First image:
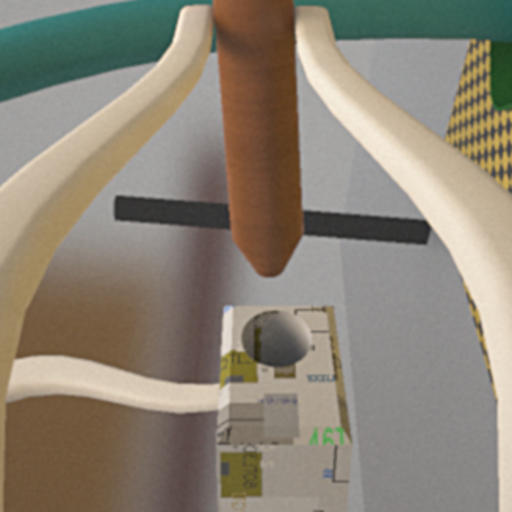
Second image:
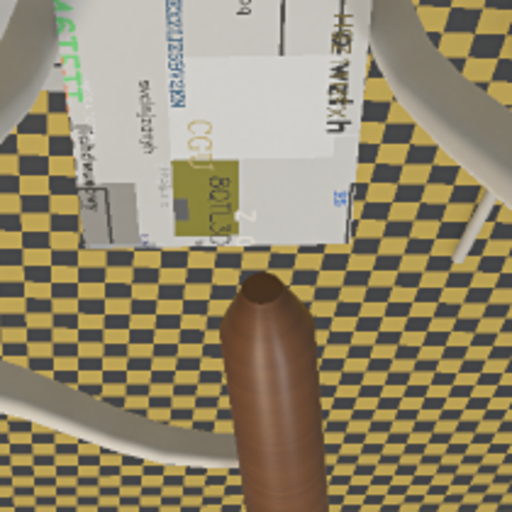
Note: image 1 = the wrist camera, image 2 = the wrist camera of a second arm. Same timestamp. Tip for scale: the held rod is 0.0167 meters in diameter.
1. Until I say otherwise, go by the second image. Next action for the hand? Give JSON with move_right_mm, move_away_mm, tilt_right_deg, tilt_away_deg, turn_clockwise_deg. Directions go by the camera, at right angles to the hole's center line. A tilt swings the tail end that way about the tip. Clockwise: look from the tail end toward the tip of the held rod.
{"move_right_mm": -0.8, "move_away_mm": 1.9, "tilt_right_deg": -5, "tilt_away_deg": 3, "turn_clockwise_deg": 0}
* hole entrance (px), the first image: (276,337)
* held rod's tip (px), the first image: (269,268)
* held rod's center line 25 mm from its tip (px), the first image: (264,174)
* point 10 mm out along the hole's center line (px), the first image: (277,306)
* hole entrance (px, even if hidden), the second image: (259,189)
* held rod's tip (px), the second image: (262,287)
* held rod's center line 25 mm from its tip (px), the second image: (273,384)
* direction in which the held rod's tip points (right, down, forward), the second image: [-0.10, -0.84, -0.54]
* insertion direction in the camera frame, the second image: [-0.01, -0.81, -0.59]
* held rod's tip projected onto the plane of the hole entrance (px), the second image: (264,198)
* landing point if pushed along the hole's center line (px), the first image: (268,335)
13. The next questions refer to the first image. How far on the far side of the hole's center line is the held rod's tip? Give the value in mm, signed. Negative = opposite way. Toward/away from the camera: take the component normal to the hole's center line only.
0.6
